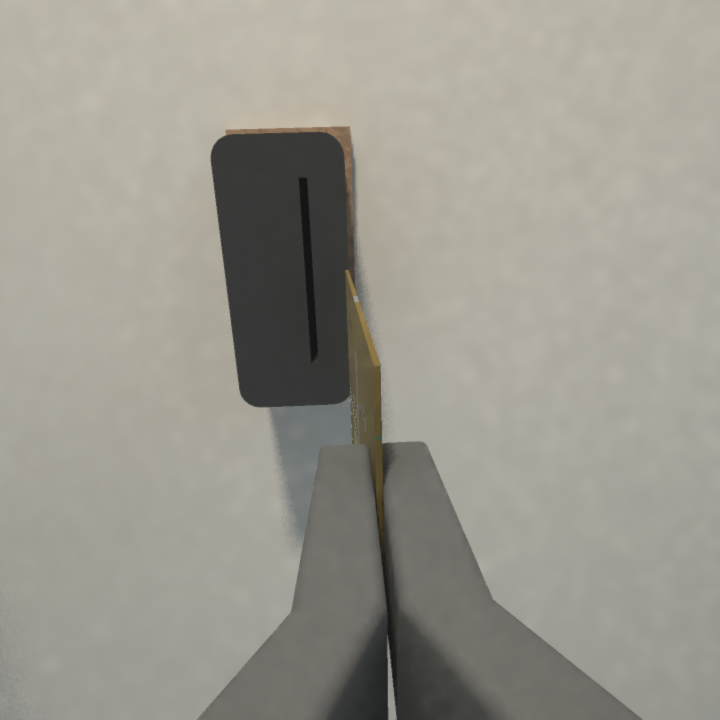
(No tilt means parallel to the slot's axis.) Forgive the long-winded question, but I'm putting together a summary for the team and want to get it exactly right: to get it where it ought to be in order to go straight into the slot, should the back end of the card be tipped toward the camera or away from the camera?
Away

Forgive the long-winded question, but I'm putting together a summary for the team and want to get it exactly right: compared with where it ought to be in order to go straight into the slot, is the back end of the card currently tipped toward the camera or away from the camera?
Toward

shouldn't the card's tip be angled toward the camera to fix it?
yes

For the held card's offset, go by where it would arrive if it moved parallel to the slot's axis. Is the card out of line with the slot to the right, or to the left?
right

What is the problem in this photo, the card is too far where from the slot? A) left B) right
B

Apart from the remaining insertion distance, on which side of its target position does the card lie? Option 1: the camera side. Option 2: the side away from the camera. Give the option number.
2

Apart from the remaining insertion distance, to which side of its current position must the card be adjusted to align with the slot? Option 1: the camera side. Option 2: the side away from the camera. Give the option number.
1
